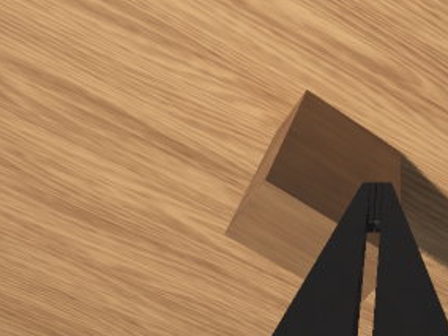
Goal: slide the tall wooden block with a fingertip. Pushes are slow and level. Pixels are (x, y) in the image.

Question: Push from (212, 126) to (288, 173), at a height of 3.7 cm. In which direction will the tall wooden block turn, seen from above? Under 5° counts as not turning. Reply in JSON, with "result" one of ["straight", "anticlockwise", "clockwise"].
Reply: {"result": "anticlockwise"}
